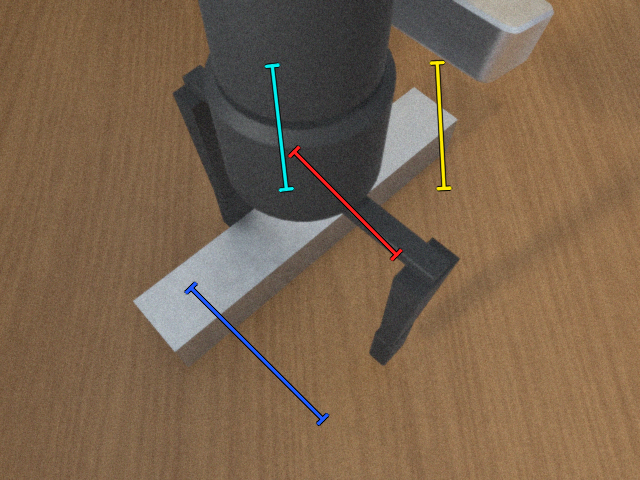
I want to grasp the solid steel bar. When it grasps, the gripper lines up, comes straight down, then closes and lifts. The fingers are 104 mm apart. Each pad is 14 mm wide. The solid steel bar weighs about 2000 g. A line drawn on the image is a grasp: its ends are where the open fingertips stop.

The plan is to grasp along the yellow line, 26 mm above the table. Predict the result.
It slips out as the fingers close.
